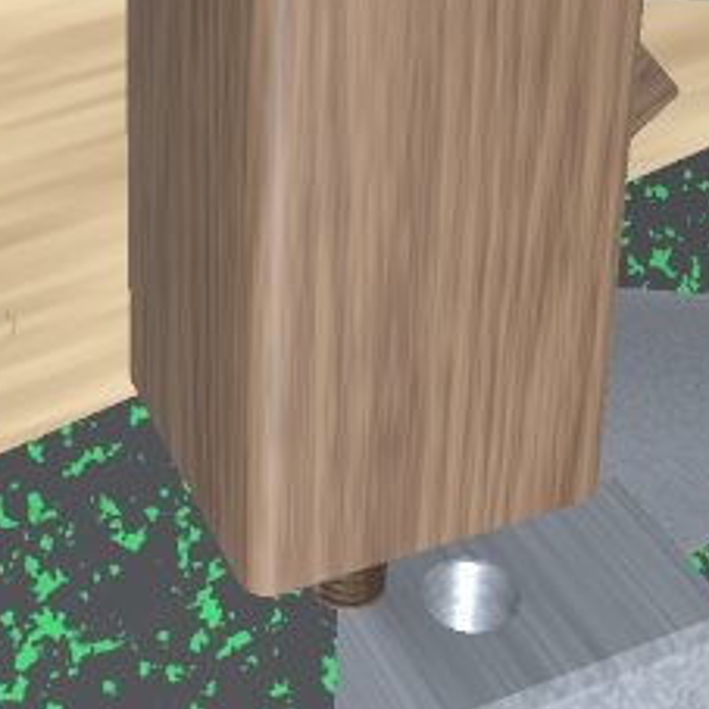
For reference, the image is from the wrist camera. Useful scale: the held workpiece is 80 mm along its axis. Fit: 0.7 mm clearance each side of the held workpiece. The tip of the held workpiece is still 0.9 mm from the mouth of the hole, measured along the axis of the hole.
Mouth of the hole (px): [470, 594]
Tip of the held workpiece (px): [348, 585]
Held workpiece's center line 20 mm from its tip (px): [356, 368]
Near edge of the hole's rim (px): [470, 629]
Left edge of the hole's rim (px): [423, 591]
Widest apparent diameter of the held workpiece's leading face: 75 px
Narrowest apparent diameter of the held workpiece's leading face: 54 px
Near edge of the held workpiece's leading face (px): [345, 613]
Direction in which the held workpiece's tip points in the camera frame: [-0.04, 0.93, 0.36]
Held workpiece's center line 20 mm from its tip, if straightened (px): [355, 370]
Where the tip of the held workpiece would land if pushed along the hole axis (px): [348, 594]
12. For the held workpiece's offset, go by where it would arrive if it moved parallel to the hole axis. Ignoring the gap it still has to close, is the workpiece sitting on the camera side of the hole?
Yes
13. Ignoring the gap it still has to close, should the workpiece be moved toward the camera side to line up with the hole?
No
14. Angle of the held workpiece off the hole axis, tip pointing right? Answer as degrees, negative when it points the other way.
0
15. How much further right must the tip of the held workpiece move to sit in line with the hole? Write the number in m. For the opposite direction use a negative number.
+0.0095
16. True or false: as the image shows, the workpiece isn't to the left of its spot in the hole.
False
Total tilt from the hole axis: 1°
